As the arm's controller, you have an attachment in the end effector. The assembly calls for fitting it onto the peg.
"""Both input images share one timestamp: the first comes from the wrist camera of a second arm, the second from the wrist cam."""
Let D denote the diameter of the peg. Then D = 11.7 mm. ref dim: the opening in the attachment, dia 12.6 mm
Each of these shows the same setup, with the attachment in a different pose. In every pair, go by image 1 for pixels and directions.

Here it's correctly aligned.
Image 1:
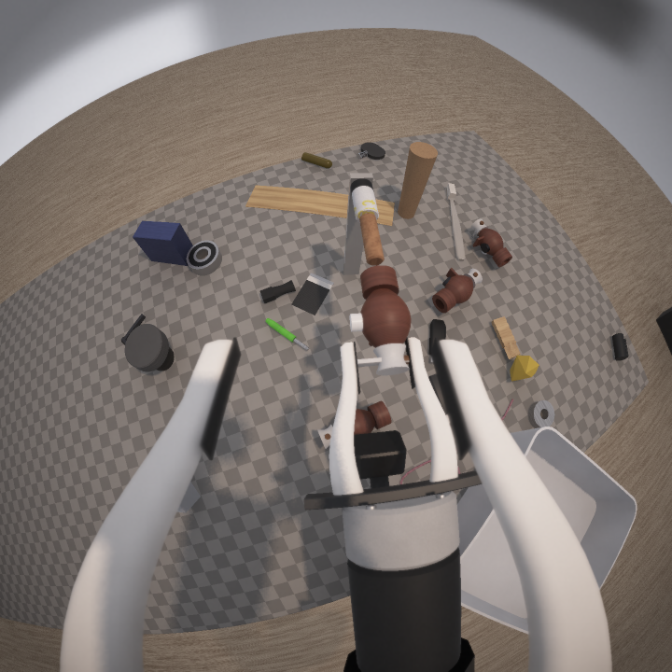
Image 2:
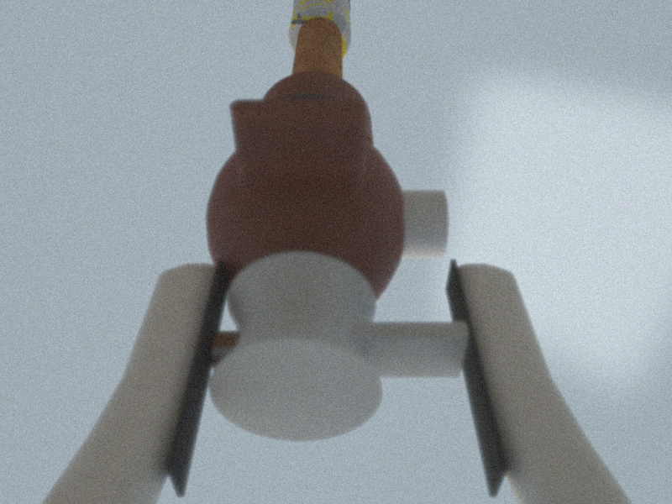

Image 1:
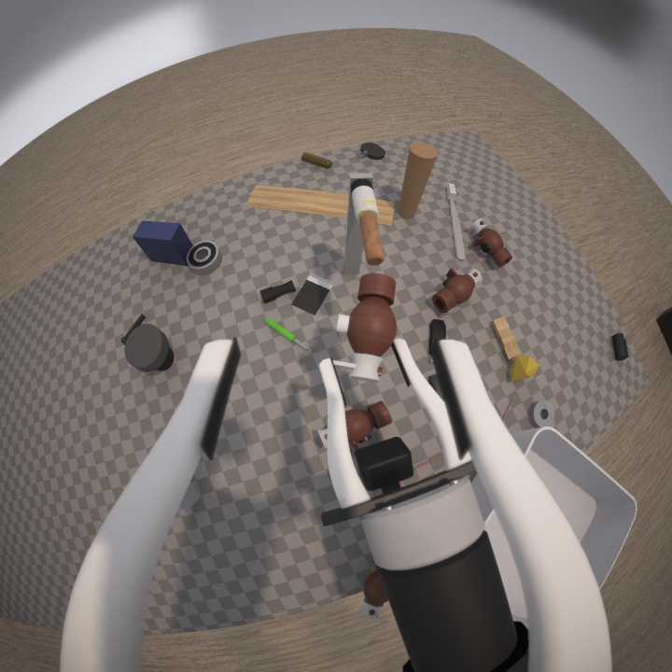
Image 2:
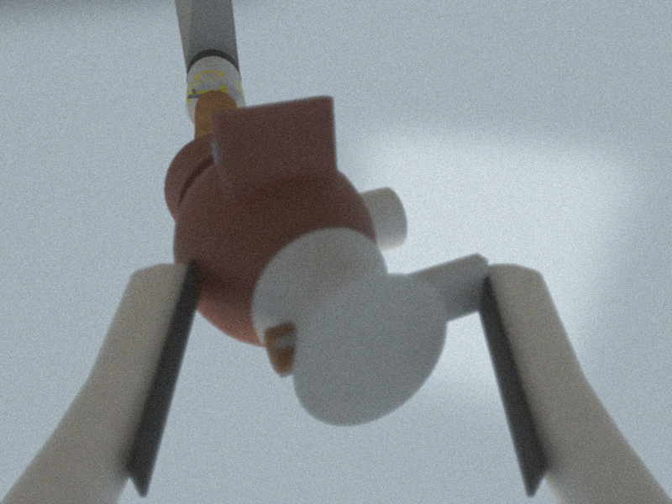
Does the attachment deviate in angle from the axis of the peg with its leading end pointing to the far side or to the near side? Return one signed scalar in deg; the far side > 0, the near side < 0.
-5
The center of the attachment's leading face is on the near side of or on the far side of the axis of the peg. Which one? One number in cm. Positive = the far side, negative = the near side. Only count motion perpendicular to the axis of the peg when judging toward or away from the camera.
0.19
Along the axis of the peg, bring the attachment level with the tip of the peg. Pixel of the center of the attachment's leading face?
(375, 263)

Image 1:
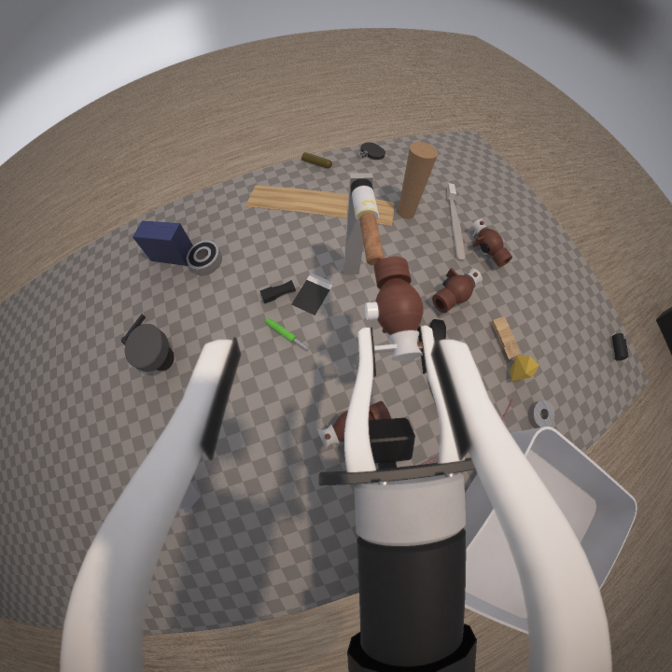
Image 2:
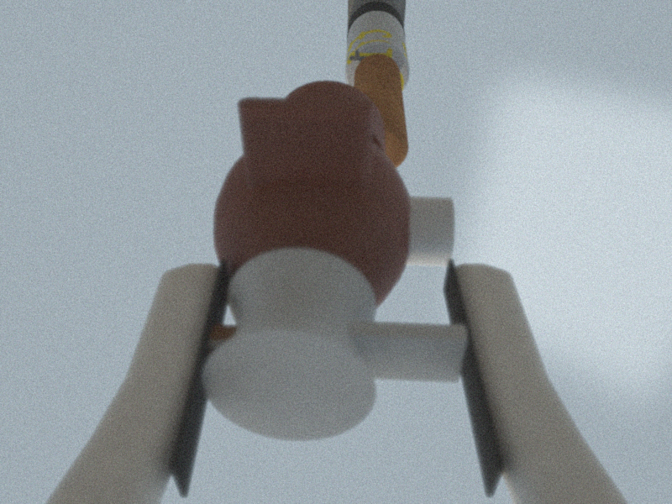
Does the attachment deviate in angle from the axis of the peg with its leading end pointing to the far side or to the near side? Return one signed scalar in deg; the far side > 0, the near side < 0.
-3
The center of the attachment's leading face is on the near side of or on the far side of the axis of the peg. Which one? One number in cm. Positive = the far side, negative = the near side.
0.62
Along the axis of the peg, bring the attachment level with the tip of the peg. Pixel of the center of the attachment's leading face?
(390, 264)
